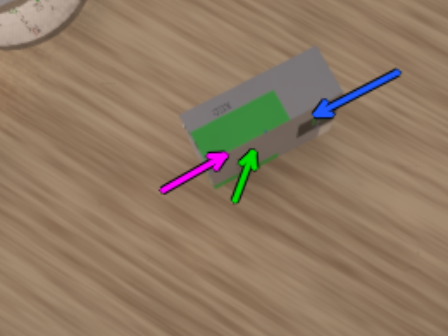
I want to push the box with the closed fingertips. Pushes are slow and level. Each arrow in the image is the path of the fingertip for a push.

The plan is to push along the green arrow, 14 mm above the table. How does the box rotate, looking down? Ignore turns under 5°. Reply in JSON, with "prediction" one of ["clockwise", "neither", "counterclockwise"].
{"prediction": "clockwise"}
